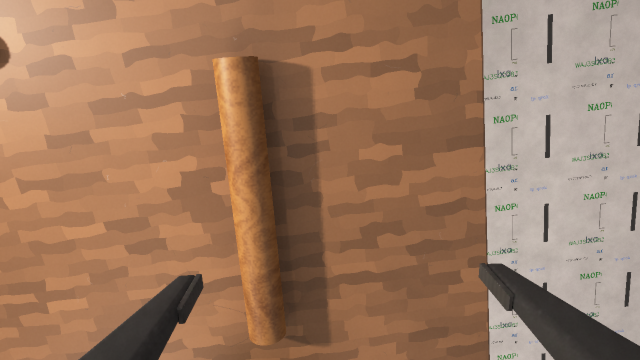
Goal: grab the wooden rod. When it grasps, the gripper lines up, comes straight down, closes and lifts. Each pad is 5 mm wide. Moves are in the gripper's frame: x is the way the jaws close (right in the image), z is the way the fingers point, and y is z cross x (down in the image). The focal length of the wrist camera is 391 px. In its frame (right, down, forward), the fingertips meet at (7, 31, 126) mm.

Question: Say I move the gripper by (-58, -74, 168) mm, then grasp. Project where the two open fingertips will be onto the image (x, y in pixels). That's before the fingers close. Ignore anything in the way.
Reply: (172, 62) and (302, 58)

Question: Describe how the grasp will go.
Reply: It's held firmly, and lifts cleanly.
